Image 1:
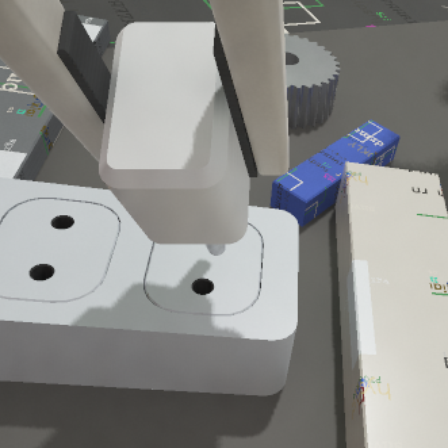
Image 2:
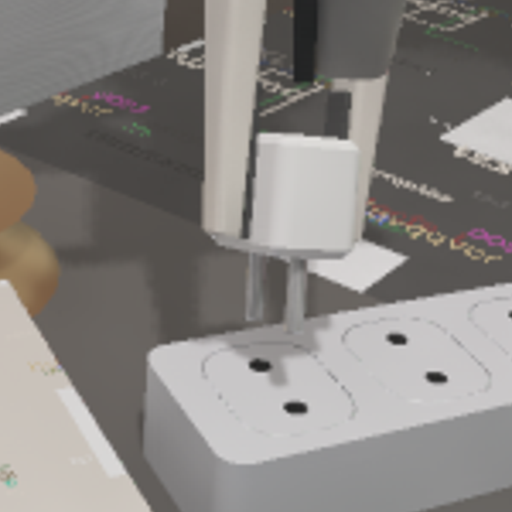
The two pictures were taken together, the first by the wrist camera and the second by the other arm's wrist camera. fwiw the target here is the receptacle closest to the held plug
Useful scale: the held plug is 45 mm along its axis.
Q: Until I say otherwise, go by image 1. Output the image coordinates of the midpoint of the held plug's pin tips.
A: (219, 214)
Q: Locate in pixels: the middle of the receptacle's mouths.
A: (206, 261)
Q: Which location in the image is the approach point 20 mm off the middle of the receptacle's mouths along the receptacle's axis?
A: (205, 205)
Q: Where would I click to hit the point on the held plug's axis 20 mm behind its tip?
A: (200, 170)
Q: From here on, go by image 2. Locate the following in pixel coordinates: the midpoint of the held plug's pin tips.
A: (272, 326)
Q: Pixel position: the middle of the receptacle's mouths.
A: (277, 386)
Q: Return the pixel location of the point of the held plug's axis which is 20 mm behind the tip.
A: (279, 241)
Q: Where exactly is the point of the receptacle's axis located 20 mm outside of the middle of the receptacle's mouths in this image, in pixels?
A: (286, 316)
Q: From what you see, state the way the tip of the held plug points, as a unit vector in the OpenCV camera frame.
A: [-0.08, 0.97, 0.21]
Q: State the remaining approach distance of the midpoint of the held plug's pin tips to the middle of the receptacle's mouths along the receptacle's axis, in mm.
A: 17.7 mm
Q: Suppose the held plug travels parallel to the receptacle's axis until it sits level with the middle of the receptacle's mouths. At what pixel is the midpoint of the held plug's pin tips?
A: (265, 388)
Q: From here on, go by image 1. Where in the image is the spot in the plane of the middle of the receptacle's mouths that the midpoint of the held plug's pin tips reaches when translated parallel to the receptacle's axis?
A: (219, 262)
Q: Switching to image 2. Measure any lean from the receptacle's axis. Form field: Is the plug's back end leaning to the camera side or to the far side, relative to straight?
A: The back end leans 24° to the far side.
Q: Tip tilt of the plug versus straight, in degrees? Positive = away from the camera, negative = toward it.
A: -24°
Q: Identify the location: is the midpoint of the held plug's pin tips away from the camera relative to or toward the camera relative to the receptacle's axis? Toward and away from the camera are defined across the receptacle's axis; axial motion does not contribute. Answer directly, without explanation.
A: toward
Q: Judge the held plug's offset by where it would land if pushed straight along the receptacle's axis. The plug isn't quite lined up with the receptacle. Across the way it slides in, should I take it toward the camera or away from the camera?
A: away
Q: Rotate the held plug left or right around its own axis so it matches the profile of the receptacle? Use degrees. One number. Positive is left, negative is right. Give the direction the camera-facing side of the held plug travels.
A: 0
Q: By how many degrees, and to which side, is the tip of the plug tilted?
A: 3° to the right
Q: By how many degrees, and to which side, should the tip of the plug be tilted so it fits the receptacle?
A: 3° to the left
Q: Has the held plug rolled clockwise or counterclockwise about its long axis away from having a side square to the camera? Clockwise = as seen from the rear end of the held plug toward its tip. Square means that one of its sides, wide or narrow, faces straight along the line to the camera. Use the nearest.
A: counterclockwise
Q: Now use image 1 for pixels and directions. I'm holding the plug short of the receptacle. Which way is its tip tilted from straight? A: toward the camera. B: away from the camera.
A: B
